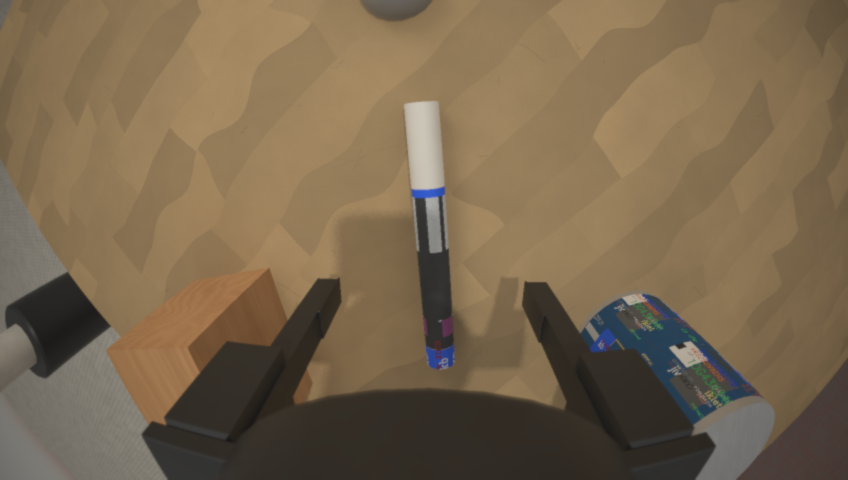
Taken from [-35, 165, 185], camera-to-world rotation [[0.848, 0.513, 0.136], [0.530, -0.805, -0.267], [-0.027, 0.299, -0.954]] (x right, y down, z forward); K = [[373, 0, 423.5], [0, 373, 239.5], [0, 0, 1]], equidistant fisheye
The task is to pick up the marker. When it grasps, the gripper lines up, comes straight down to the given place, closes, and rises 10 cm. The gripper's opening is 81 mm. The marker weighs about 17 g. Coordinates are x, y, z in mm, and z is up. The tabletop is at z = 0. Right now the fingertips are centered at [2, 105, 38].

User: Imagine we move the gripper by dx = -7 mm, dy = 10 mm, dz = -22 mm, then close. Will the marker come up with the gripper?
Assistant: No.
